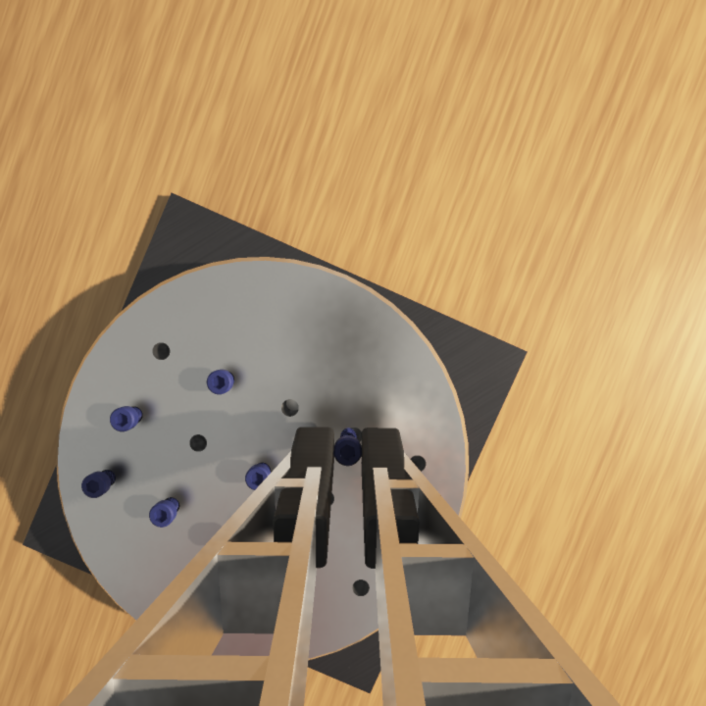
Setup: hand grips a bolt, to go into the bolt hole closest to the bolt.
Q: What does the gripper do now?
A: Shift the bolt 1.8 mm right and 2.1 mm toward the bottom of the picture. Then slide it straight in.

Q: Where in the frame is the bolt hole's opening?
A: [353, 435]

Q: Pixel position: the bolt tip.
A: [348, 435]

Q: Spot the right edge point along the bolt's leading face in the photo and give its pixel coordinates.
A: [356, 435]

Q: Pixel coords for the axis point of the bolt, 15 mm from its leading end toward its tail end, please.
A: [347, 447]

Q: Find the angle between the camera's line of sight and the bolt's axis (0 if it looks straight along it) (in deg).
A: 13

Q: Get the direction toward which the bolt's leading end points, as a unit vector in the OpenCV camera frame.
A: [0.00, -0.04, 1.00]

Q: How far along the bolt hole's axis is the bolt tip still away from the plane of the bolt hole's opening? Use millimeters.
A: Can't tell exactly when looking along the axis: probably 0 to 13 mm. A look from the side would settle it.

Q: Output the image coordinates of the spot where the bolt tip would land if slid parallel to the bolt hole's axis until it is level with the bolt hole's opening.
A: [348, 429]

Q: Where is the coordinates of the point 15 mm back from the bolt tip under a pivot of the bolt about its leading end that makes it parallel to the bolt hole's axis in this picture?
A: [348, 447]
